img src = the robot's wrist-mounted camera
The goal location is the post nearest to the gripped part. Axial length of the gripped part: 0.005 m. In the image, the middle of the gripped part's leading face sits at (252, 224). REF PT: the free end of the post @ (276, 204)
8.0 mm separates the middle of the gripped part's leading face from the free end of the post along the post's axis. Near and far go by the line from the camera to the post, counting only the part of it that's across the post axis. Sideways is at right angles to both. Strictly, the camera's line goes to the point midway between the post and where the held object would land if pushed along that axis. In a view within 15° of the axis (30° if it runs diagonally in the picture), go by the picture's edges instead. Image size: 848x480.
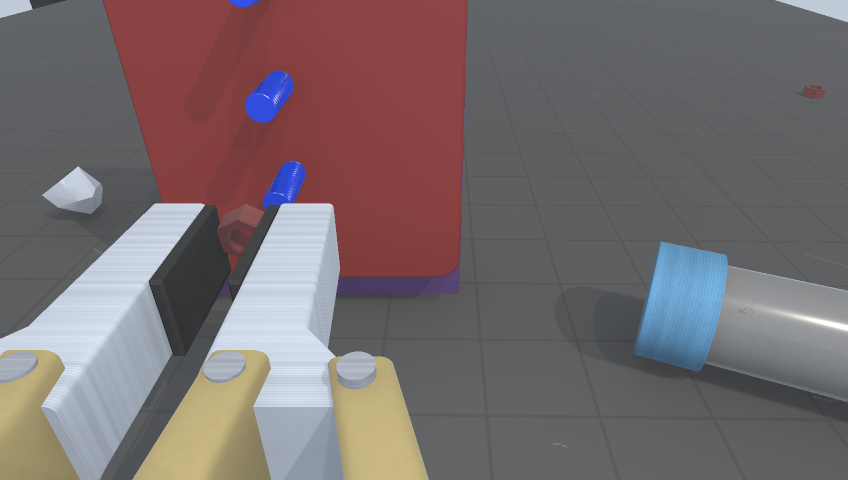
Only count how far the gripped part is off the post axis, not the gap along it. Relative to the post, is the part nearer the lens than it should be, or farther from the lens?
Farther
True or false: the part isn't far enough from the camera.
False
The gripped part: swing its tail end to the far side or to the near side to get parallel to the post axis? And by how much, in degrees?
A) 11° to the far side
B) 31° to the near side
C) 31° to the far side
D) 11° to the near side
D
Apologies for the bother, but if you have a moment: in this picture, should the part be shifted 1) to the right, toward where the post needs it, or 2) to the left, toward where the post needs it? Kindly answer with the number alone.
1
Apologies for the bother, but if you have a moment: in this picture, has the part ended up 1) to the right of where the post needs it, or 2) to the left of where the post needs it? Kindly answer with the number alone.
2
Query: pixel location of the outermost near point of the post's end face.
(282, 194)
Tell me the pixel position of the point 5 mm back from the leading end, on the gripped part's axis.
(244, 241)
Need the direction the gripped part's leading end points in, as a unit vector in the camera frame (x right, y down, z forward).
[0.07, -0.67, 0.74]
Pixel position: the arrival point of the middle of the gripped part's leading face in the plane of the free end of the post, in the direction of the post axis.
(263, 205)
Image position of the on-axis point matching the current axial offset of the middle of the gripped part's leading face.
(266, 223)
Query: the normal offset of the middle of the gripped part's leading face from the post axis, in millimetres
2.8 mm
